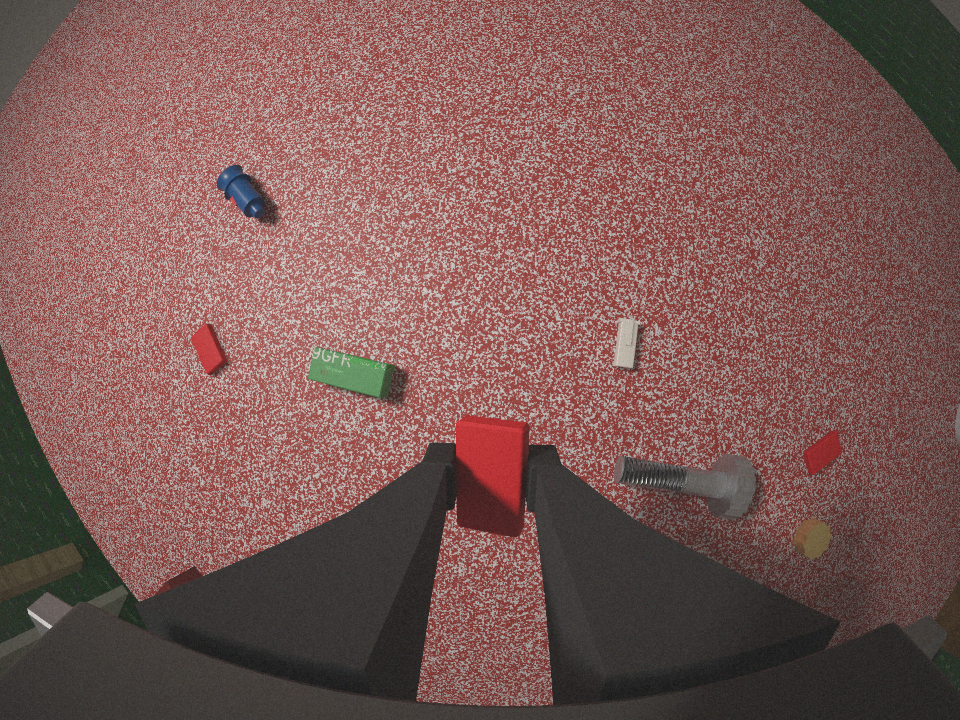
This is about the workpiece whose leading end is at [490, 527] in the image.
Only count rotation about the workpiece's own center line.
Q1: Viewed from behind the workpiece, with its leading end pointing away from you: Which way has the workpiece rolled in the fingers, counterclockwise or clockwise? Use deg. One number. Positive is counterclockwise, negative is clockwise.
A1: -17.7

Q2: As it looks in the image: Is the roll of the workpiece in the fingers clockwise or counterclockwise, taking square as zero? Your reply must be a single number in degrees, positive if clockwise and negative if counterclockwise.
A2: +17.7

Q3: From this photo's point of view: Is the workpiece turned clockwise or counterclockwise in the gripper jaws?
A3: Clockwise

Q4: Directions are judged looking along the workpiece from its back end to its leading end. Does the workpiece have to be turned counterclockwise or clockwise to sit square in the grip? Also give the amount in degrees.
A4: Counterclockwise, 17.7 degrees
